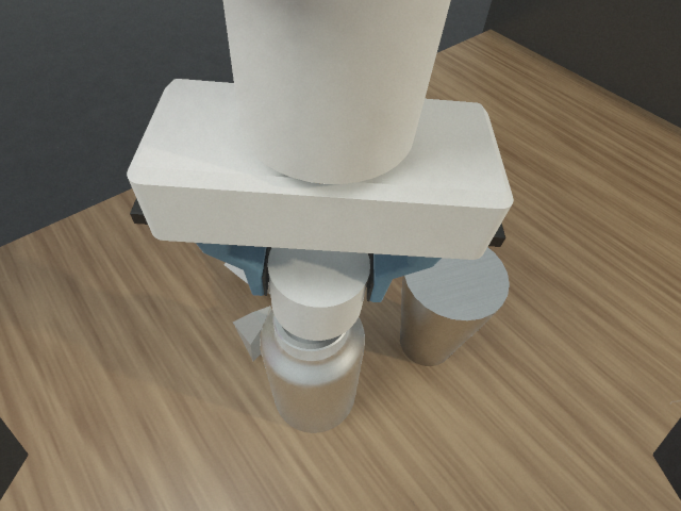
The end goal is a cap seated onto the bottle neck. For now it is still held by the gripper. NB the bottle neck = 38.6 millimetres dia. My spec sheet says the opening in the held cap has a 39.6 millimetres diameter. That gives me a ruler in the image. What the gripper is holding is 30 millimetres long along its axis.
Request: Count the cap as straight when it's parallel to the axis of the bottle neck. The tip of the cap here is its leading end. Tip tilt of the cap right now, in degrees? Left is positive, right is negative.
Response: +2°
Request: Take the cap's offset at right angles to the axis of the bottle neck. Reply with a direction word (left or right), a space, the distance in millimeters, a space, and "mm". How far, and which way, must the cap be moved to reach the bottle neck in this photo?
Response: left 2.8 mm
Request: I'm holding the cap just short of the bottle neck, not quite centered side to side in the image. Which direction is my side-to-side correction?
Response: Leftward.
